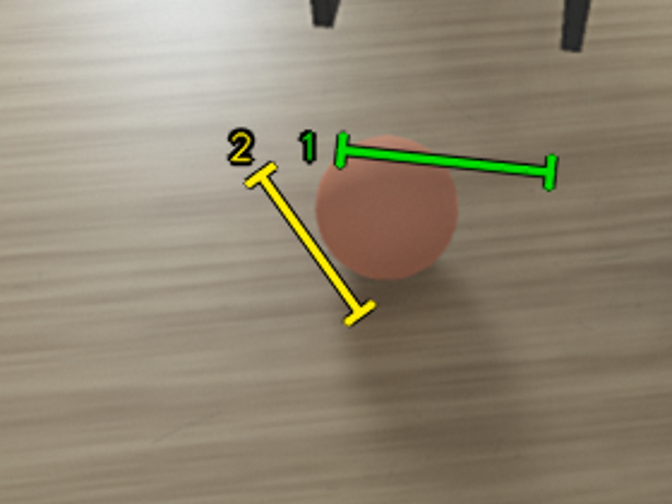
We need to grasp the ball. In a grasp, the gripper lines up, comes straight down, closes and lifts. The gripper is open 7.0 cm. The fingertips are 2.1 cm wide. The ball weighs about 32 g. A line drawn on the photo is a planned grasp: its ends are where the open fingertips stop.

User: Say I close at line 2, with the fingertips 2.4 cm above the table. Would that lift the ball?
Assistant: No
